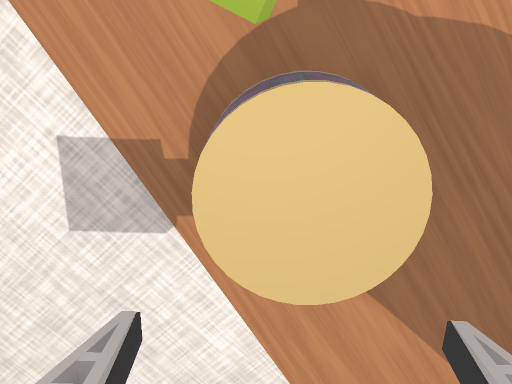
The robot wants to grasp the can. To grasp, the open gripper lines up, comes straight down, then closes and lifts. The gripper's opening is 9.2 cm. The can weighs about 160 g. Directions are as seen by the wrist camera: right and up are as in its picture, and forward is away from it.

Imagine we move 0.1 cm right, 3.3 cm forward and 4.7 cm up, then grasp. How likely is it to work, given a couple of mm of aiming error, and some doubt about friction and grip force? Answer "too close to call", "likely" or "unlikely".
unlikely

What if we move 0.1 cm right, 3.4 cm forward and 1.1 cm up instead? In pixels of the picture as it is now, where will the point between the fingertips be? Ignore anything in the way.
(287, 274)

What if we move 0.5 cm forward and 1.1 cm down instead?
(291, 362)
